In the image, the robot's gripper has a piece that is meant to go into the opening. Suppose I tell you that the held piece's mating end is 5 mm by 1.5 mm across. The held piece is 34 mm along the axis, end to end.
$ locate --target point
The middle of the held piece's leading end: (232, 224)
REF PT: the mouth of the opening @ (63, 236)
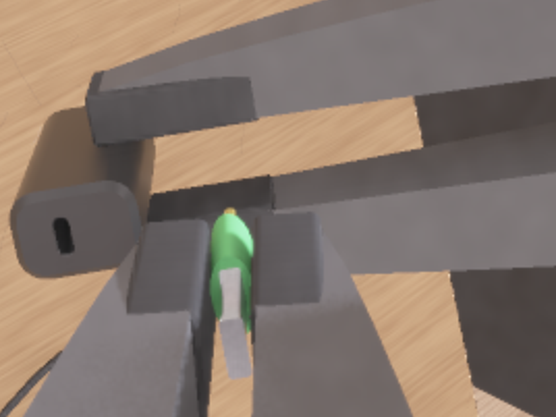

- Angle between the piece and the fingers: 2.3°
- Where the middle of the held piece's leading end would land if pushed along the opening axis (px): (231, 200)
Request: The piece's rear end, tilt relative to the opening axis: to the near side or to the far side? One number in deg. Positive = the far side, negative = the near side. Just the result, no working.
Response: 0.0
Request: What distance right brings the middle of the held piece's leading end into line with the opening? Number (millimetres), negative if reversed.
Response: -22.4
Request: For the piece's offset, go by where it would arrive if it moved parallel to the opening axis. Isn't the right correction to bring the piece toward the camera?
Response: No
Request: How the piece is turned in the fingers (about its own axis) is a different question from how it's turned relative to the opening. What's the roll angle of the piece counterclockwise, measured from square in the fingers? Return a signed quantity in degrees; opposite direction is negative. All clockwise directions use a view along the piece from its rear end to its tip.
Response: 5.2
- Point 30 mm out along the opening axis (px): (34, 338)
